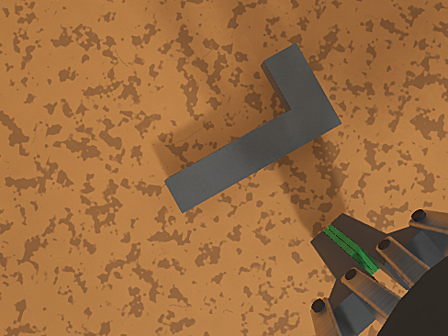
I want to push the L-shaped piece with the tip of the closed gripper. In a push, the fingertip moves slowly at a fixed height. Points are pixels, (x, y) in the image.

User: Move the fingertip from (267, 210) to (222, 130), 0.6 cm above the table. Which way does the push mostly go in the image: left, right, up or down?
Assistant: up

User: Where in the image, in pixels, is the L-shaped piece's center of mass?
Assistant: (260, 134)

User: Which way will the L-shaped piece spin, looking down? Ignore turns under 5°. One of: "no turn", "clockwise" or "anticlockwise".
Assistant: clockwise
